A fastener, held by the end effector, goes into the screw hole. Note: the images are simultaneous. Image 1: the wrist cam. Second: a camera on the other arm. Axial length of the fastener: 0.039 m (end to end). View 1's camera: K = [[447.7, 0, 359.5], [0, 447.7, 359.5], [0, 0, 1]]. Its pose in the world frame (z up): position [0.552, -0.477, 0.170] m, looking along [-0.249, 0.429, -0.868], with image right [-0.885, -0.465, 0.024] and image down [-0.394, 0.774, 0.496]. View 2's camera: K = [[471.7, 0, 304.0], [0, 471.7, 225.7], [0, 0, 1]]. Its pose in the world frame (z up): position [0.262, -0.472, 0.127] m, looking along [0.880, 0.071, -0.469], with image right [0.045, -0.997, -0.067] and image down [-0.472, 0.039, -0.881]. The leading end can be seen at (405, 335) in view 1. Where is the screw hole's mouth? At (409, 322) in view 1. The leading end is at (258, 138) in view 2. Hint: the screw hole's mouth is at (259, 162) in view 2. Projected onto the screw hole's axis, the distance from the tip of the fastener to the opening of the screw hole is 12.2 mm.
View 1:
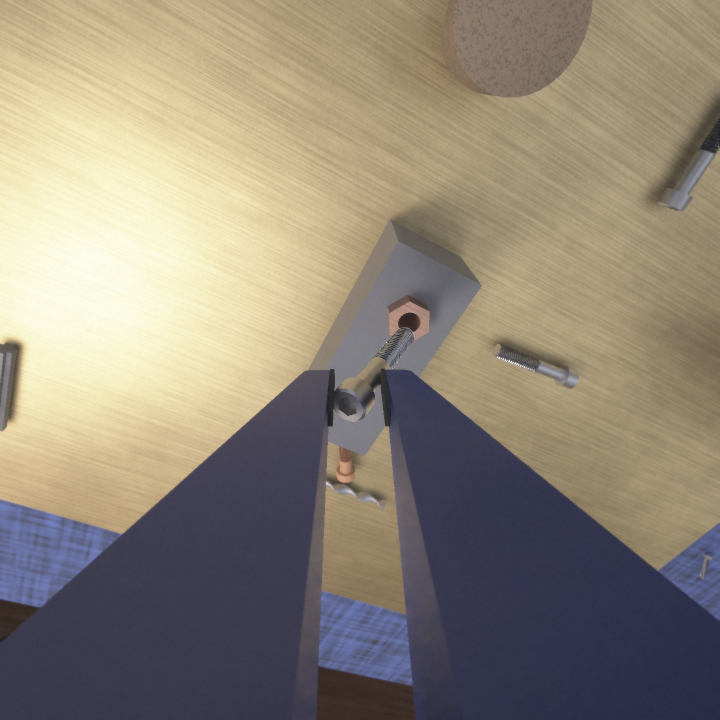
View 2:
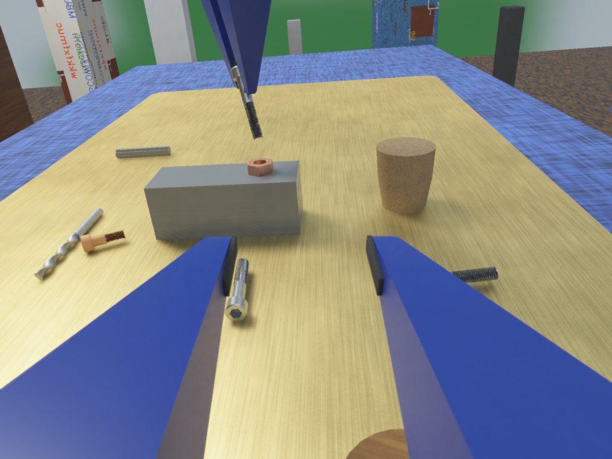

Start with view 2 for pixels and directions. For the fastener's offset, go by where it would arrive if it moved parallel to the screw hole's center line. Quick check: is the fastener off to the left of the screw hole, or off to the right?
It's off to the right.

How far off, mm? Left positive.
-1 mm

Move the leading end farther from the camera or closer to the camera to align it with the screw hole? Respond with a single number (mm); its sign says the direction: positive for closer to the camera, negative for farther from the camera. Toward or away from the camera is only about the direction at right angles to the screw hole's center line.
3

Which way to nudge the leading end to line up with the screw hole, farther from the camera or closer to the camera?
closer

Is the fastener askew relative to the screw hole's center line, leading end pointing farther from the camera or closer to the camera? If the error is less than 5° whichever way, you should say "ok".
closer
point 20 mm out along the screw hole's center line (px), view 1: (417, 352)
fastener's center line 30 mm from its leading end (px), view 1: (364, 386)
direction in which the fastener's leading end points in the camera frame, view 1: [0.42, -0.46, 0.78]
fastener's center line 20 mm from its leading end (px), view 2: (248, 102)
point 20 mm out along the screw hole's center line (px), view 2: (255, 126)
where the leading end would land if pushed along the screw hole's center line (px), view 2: (261, 160)
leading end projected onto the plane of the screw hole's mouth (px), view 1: (401, 318)
